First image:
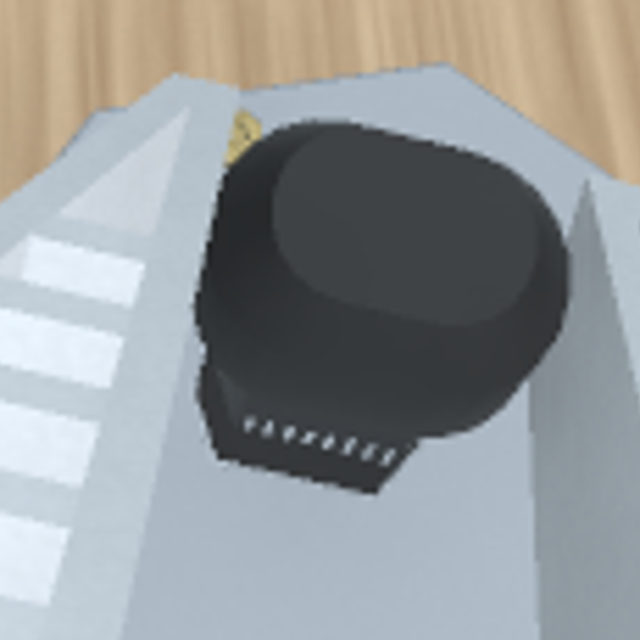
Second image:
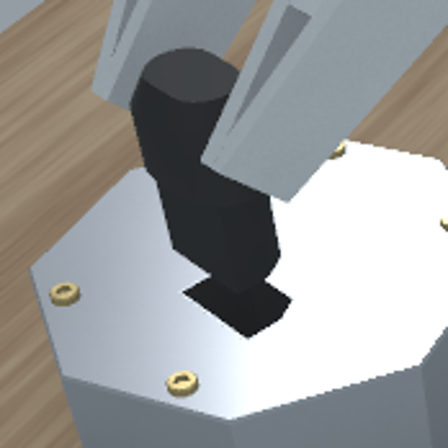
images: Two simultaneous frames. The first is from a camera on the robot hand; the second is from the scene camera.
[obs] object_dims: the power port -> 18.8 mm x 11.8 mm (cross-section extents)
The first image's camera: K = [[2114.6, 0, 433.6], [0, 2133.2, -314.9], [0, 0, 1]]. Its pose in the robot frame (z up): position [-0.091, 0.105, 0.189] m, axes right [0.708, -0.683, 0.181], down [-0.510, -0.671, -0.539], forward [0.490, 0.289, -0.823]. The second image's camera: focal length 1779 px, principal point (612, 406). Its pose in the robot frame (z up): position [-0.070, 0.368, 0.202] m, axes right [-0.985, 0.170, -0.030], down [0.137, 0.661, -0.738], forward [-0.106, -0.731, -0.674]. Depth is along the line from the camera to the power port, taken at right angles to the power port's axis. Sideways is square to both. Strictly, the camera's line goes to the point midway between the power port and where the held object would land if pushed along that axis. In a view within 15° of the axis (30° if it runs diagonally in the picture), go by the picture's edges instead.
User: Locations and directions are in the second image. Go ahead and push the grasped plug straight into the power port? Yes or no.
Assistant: Yes. It's lined up and straight, so slide it straight in.

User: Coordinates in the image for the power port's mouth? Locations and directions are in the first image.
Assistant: (310, 404)

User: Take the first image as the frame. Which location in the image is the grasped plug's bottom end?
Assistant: (329, 374)

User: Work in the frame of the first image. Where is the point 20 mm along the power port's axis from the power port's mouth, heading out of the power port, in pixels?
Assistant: (346, 332)

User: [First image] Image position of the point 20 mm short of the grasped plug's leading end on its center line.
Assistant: (368, 296)

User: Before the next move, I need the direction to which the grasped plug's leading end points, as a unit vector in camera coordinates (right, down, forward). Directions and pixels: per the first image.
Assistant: [-0.18, 0.54, 0.82]

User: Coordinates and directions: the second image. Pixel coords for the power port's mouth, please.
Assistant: (241, 299)

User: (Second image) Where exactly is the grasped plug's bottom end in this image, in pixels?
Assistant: (231, 257)

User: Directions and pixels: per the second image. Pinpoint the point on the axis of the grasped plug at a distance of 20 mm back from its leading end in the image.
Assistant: (210, 157)

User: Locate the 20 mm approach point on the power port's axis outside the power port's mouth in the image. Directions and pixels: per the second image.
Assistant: (221, 203)

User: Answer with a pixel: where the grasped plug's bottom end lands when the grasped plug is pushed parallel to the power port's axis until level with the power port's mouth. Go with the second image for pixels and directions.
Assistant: (241, 298)

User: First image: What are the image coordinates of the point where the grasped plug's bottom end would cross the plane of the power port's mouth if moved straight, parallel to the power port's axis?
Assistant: (314, 404)

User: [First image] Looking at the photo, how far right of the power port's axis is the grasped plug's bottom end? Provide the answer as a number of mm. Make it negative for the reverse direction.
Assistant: 0
